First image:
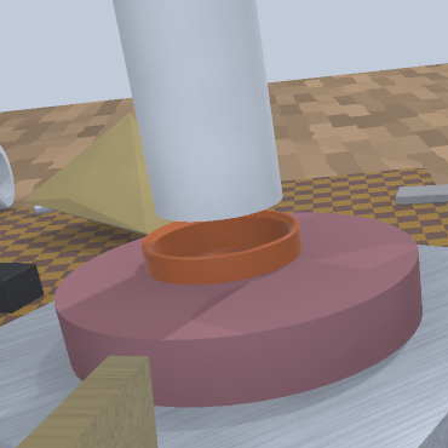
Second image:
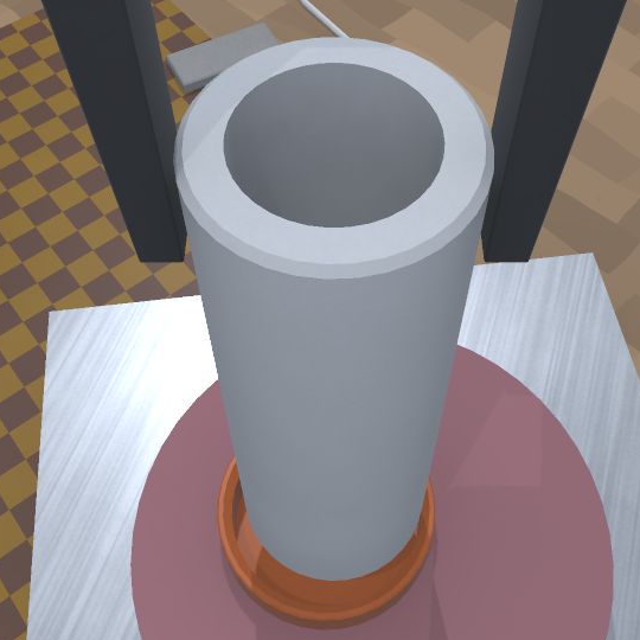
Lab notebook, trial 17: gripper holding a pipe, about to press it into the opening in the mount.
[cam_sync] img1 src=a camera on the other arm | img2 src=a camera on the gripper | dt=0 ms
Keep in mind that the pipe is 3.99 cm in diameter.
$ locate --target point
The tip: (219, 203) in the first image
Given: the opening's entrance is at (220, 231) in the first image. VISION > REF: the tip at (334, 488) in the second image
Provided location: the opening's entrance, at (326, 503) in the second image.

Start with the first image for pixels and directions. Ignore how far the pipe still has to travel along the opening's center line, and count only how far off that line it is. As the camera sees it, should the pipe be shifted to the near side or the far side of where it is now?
the far side
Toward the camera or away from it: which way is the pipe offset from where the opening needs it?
Toward
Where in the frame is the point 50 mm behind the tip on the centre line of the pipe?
(191, 34)
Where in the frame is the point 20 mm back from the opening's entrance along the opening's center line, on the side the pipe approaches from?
(210, 170)
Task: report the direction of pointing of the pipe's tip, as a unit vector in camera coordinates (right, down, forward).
[0.08, 0.90, 0.43]
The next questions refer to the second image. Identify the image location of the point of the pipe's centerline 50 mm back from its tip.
(334, 385)
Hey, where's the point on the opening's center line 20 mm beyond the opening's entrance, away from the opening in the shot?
(325, 470)
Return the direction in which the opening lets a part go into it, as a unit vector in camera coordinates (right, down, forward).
[0.00, 0.61, 0.79]
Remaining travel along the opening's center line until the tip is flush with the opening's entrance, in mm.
9.6 mm
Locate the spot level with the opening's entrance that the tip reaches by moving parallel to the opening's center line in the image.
(334, 503)
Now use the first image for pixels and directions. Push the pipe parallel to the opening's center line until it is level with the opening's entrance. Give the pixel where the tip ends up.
(224, 232)
